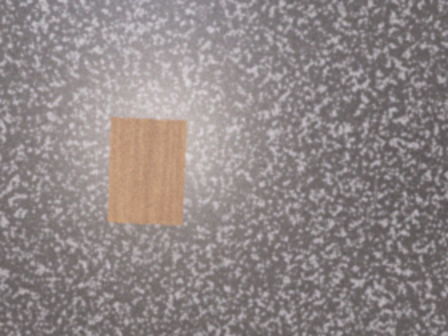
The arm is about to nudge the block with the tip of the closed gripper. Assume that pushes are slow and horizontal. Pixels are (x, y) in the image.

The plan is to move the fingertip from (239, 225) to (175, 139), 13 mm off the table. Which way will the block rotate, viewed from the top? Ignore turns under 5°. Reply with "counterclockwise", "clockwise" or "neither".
counterclockwise
